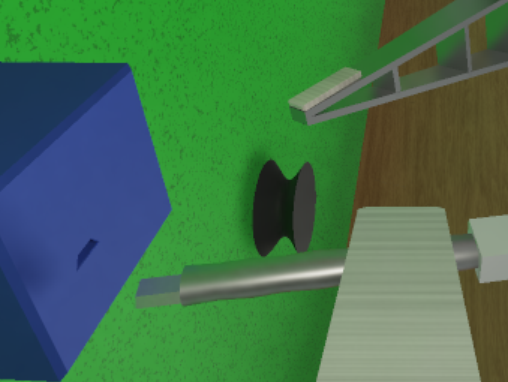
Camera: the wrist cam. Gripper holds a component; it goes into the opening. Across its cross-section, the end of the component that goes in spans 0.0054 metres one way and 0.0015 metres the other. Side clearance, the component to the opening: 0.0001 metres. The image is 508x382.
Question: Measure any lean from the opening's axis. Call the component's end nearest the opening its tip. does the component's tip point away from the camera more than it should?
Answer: no
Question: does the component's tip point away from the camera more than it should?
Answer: no
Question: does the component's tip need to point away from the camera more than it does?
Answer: yes
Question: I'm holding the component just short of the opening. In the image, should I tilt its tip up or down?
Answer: Up
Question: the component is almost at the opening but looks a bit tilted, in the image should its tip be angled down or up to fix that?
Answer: its tip should be angled up.
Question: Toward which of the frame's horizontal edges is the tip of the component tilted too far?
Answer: Toward the bottom edge
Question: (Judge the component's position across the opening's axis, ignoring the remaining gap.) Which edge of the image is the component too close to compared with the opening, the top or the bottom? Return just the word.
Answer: bottom
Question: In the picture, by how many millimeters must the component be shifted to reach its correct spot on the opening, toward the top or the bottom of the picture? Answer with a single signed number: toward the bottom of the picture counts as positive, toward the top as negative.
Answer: -5 mm
